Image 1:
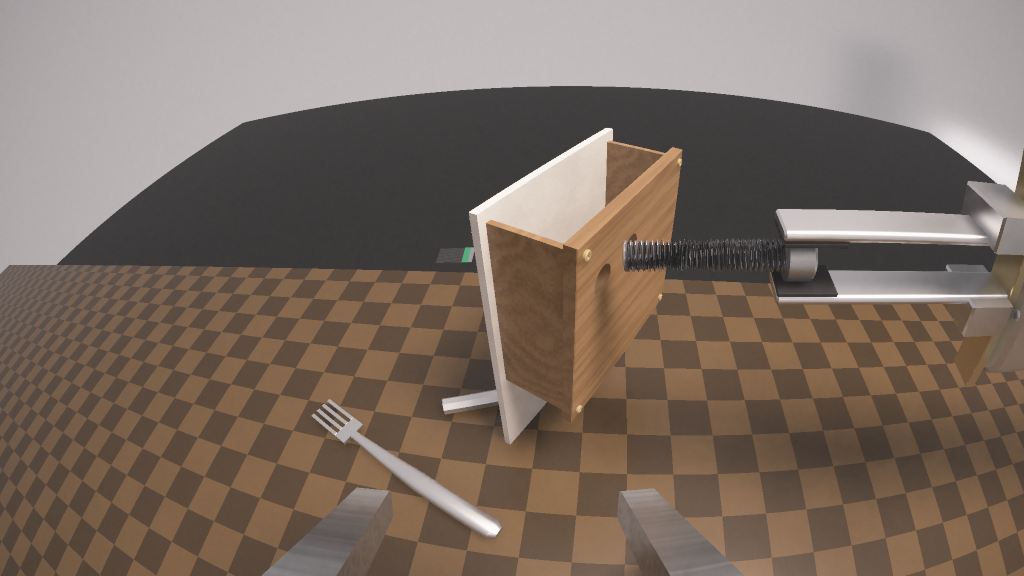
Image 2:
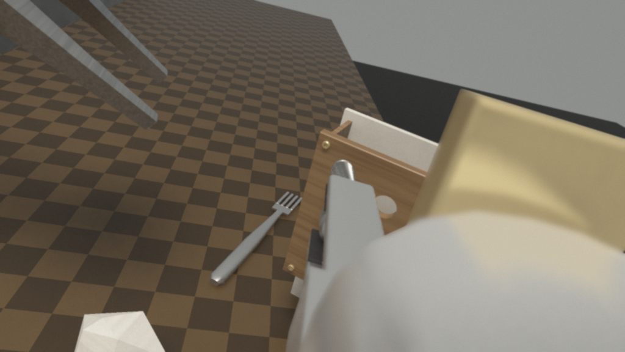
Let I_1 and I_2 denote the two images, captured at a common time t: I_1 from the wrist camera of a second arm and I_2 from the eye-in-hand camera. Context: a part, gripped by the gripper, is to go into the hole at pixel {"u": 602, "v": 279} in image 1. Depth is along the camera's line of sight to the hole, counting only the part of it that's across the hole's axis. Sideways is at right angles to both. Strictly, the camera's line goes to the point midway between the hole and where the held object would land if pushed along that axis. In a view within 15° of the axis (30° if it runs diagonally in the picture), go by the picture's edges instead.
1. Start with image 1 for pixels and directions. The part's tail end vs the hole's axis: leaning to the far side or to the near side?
Far side
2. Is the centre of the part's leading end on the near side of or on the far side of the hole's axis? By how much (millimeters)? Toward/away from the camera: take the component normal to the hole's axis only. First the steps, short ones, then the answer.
Image 1: tip at [624, 256], hole at [602, 279]
Image 2: tip at [342, 170], hole at [340, 187]
Let g be the gap along the axis, d the offset away from image 1's camera, and s the offset downward in image 1
s ≈ -11.2 mm
In image 1 it looks 4.6 mm out along the axis: 0.94 g + 0.34 d + 0.01 s = 4.6
In image 2 it looks -5.5 mm across the axis (right is positive): 0.96 d - 0.29 s = -5.5
Solving: g = 8.3 mm, d = -9.1 mm
Answer: 9.1 mm to the near side
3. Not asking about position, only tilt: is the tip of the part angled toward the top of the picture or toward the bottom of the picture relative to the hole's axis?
Down
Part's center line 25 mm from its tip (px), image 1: [692, 255]
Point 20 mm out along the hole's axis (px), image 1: [649, 297]
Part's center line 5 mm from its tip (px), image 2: [342, 173]
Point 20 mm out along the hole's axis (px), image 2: [326, 202]
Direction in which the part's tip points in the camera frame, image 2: [0.04, -0.31, 0.95]
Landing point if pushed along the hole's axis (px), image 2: [348, 165]
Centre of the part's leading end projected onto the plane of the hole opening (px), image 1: [604, 249]
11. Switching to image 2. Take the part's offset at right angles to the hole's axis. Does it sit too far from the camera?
No.
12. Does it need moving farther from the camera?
Yes.
